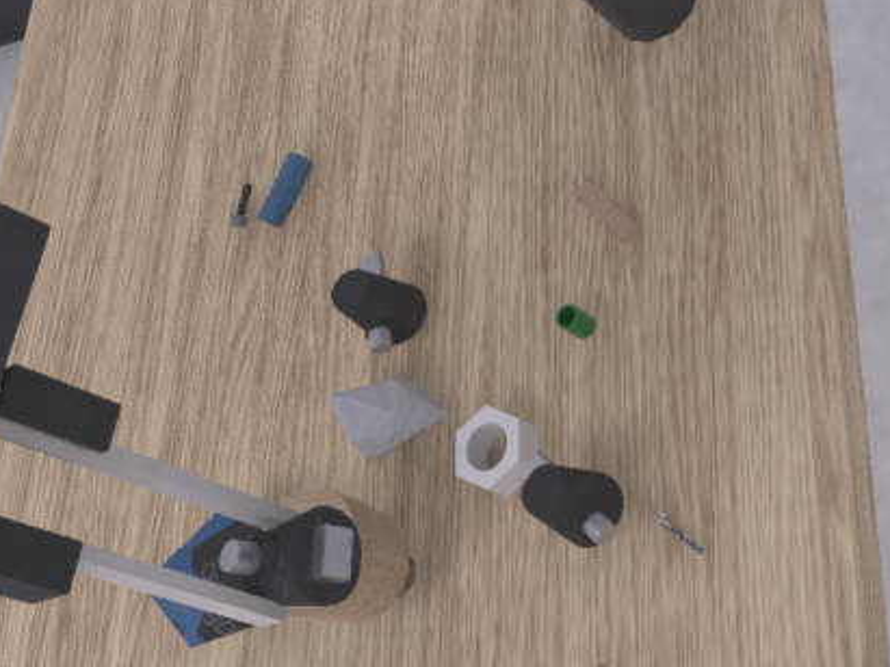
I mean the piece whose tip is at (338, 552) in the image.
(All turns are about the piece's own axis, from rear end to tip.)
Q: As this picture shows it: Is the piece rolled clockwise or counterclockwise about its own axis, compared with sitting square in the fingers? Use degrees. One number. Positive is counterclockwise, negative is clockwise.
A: +7.6
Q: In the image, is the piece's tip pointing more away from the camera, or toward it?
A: Toward
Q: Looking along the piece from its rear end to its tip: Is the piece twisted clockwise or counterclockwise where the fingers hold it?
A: Clockwise
